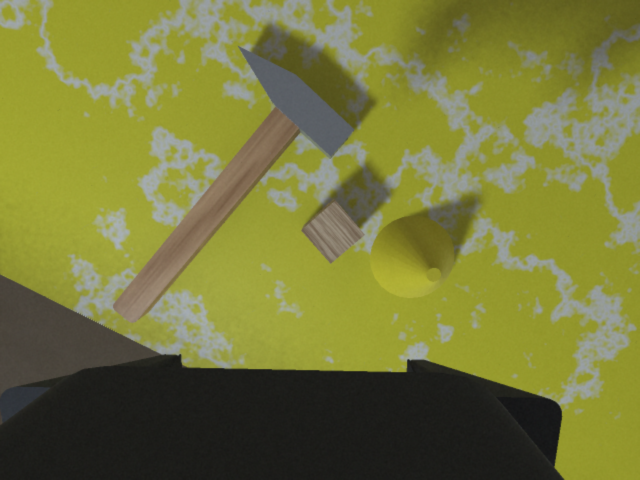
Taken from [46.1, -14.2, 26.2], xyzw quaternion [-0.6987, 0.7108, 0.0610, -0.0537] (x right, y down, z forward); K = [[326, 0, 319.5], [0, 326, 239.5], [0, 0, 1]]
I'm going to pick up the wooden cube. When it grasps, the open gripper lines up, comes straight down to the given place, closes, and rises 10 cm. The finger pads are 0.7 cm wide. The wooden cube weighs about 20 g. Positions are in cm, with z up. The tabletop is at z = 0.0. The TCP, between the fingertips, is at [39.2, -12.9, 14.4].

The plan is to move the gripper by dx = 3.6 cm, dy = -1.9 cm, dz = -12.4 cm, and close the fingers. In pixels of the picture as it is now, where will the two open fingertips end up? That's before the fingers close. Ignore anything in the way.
[273, 228] and [391, 231]

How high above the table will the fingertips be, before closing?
2.0 cm

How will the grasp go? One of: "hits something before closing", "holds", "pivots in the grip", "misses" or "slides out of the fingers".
holds
